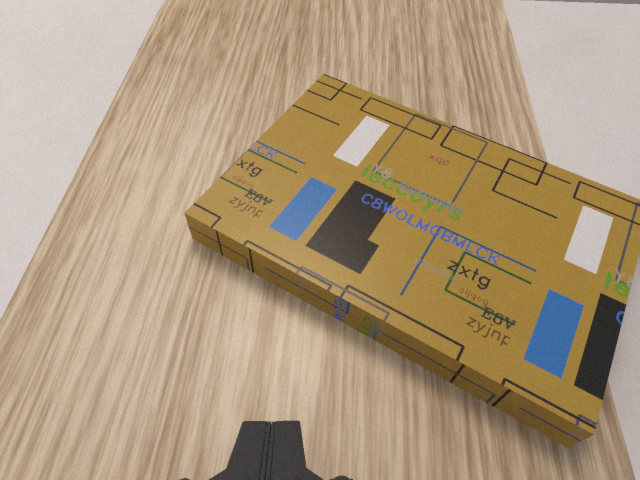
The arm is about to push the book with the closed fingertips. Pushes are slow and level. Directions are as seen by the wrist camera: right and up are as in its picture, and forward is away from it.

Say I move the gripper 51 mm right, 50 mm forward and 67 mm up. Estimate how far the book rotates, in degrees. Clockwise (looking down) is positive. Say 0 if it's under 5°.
0

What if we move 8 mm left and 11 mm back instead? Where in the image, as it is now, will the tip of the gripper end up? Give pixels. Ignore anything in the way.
[242, 464]

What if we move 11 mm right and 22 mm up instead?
[302, 386]
